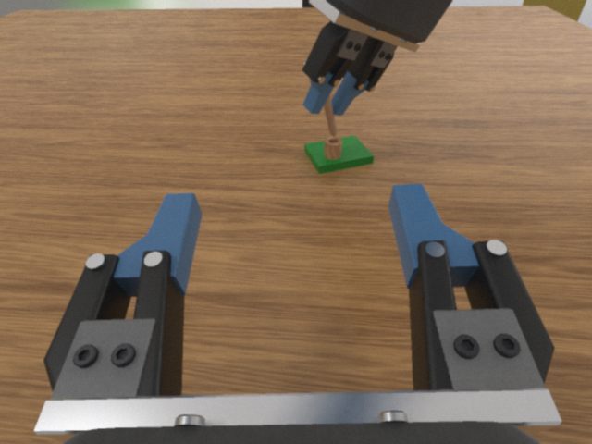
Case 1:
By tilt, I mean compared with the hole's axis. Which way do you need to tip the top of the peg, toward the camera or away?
away
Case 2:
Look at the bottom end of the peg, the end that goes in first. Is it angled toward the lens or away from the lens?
away
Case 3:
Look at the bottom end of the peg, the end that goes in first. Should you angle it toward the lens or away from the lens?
toward
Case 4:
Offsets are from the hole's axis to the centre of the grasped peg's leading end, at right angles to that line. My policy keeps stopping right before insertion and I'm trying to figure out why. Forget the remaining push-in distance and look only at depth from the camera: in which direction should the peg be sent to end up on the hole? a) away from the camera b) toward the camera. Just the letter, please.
b
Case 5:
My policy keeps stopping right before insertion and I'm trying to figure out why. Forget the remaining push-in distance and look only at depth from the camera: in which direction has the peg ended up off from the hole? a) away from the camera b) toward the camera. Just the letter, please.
a
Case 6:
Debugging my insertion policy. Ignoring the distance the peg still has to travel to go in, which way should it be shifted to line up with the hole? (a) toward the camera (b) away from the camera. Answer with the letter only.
a
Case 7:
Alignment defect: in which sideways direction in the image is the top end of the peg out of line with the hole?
Left
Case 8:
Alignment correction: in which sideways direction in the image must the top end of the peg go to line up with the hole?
Right
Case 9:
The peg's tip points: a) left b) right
b
